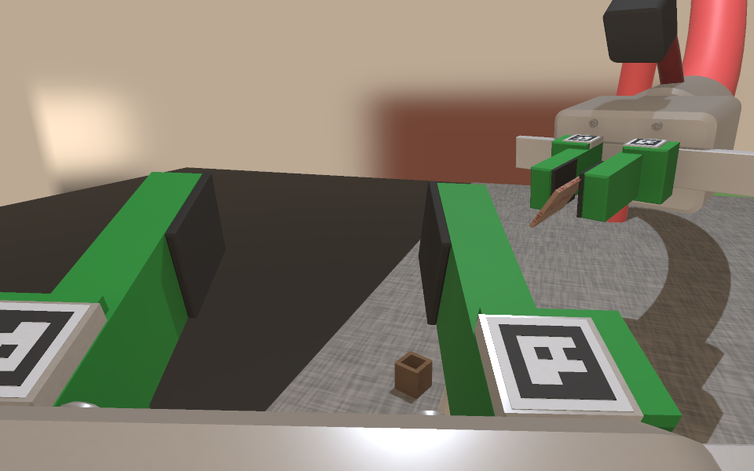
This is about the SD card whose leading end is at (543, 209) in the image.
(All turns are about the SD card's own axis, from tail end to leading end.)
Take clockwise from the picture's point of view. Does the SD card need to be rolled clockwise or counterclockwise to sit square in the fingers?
counterclockwise

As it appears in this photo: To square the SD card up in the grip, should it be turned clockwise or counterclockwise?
counterclockwise
